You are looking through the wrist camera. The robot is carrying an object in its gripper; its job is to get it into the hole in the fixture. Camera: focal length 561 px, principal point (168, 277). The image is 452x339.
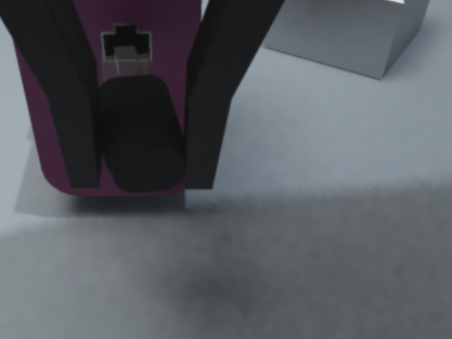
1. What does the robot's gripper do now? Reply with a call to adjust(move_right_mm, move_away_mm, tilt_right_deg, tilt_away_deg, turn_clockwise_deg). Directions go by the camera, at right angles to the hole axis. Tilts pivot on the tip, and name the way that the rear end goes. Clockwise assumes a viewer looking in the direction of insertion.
adjust(0.0, 0.0, -9, 1, -1)
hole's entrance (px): (126, 46)
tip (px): (125, 67)
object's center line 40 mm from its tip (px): (148, 165)
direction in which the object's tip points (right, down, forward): [-0.17, -0.75, 0.64]
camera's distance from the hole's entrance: 16.0 cm
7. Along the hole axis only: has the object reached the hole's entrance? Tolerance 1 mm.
no
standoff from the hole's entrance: 10.6 mm
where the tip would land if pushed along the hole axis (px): (126, 46)
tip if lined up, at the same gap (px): (125, 67)
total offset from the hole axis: 0.0 mm
